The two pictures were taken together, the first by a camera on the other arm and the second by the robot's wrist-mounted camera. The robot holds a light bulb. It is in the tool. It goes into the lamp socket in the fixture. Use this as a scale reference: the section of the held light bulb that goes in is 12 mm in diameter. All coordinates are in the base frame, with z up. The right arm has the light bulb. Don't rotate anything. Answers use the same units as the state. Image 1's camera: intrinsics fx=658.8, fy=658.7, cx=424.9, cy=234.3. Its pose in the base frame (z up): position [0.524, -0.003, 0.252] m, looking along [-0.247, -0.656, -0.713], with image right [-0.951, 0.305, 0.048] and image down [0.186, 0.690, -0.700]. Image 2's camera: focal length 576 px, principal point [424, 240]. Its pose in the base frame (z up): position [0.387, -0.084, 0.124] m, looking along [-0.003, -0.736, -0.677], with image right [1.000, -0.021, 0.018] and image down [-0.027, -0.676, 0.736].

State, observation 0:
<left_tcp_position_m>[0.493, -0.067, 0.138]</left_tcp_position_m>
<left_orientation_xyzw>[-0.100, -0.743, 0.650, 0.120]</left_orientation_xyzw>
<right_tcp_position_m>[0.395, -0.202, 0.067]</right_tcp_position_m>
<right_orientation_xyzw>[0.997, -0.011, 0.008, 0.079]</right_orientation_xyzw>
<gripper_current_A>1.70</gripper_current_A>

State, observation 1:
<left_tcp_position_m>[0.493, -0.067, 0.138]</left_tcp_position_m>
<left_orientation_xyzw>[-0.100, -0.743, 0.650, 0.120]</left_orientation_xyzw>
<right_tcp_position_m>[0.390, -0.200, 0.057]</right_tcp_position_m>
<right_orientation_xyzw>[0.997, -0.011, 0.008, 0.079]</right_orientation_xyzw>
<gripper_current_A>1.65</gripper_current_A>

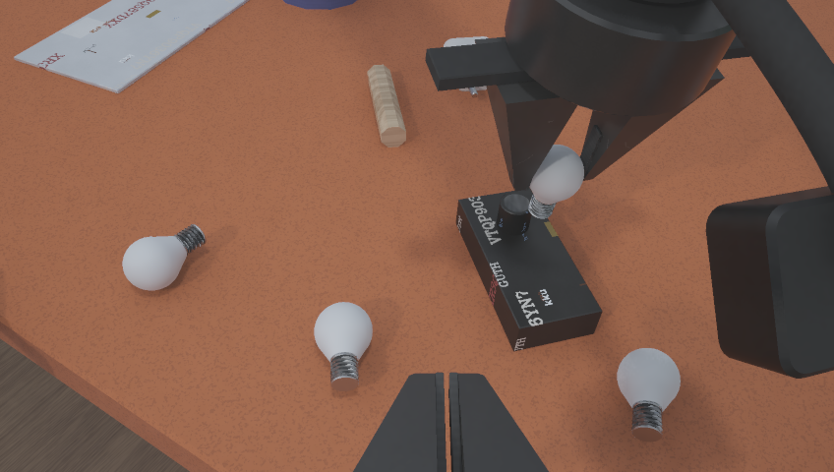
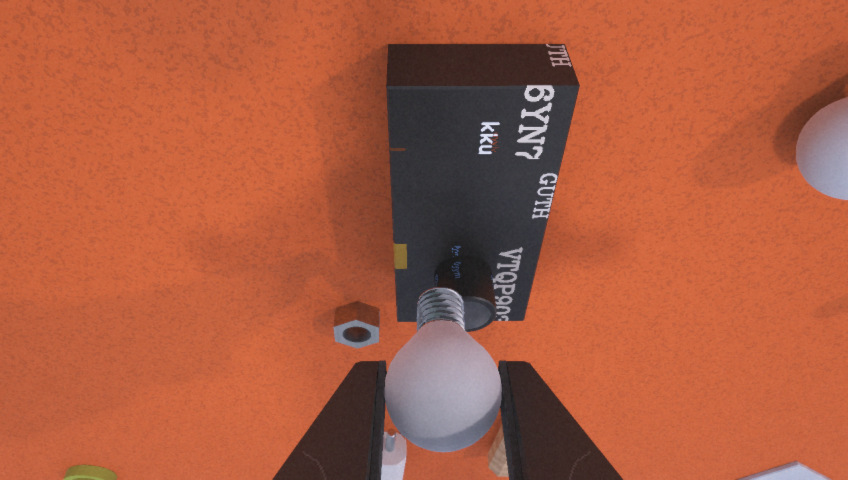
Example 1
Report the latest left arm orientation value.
[-0.100, -0.743, 0.650, 0.120]

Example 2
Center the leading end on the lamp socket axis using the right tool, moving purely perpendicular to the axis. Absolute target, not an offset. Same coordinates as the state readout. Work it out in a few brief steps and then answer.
Now at [0.390, -0.200, 0.057]
Move by [0.007, -0.010, 0.000]
x: 0.390 + 0.007 = 0.397
y: -0.200 - 0.010 = -0.210
z: 0.057 + 0.000 = 0.057
So: [0.397, -0.210, 0.057]
